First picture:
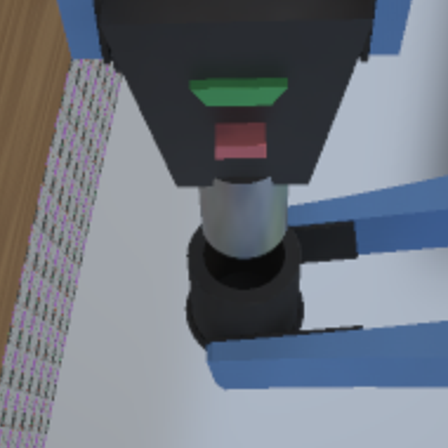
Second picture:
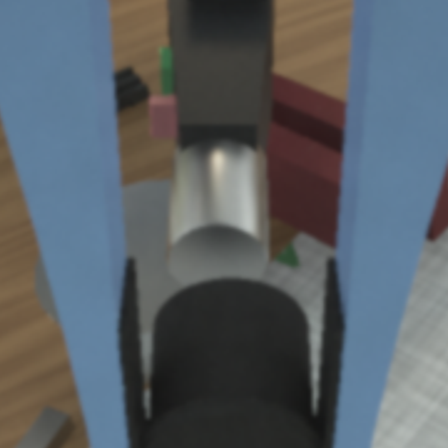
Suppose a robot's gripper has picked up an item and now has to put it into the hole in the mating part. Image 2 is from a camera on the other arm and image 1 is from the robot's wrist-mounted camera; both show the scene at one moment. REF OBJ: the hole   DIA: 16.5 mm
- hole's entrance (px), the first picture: (244, 253)
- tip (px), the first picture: (244, 223)
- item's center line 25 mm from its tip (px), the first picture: (241, 142)
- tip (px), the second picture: (217, 261)
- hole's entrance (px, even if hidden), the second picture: (231, 331)
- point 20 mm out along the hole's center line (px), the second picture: (231, 239)
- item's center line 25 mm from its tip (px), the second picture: (219, 163)
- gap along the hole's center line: 14.8 mm
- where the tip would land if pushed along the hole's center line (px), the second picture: (216, 330)
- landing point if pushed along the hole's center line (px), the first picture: (245, 263)
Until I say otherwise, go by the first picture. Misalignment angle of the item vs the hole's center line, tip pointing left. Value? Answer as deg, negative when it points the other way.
-1
